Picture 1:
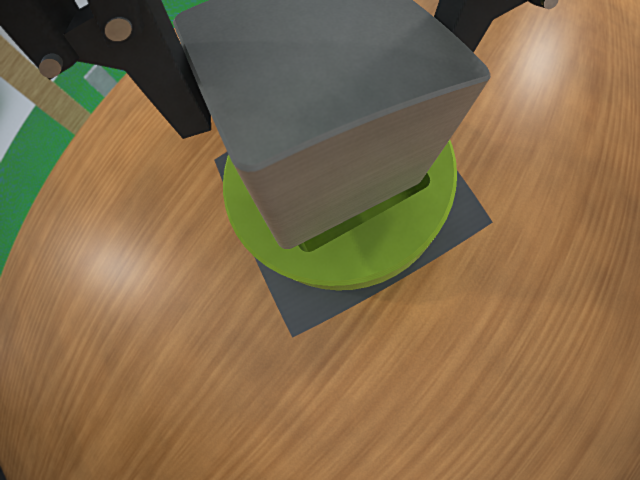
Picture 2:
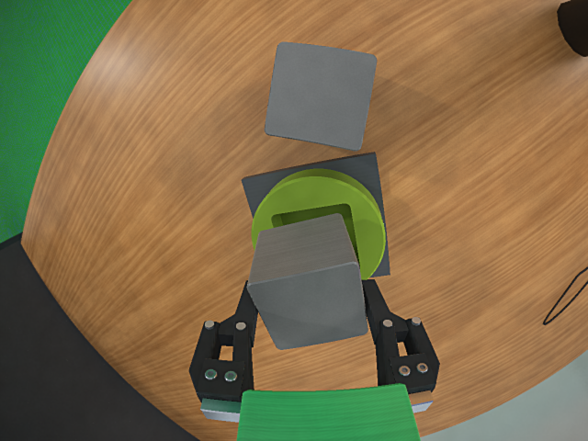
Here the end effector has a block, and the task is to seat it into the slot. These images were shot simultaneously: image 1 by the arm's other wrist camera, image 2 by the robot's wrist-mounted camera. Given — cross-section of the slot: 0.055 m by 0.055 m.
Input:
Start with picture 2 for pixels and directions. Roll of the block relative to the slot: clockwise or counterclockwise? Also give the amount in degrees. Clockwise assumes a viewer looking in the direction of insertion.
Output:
1° counterclockwise
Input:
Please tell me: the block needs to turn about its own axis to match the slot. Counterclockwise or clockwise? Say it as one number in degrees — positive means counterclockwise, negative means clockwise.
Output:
-1
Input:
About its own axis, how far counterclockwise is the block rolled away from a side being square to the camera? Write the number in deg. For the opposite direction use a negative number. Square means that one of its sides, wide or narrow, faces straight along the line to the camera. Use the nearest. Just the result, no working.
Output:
+9
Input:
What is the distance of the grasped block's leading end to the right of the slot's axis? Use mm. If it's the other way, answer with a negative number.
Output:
-3.8
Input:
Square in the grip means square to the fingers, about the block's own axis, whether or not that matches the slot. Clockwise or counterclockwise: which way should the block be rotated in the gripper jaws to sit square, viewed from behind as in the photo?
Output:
Clockwise
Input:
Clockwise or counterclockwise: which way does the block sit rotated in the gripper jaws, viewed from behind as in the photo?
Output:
Counterclockwise
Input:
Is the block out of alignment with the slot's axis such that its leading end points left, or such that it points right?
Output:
left
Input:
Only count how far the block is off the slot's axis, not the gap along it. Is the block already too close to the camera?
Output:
No
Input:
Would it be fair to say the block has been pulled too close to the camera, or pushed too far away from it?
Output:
pushed
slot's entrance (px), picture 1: [334, 160]
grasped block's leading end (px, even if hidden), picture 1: [319, 149]
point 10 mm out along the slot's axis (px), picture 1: [330, 147]
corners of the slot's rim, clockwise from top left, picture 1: [248, 146], [359, 87], [434, 182], [303, 256]
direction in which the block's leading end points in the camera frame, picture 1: [0.00, 0.25, 0.97]
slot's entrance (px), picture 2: [317, 245]
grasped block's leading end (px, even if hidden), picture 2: [308, 256]
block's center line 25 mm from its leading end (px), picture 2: [310, 280]
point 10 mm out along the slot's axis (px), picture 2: [315, 252]
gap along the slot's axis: 13.4 mm
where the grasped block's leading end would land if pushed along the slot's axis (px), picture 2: [311, 246]
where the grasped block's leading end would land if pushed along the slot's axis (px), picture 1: [325, 167]
